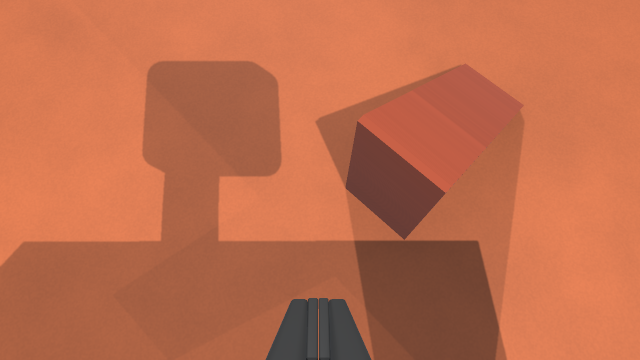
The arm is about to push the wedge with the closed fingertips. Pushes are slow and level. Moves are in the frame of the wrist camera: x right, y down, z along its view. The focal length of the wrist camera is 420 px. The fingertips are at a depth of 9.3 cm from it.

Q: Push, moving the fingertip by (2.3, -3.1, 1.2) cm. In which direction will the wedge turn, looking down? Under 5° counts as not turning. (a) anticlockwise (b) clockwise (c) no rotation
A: c
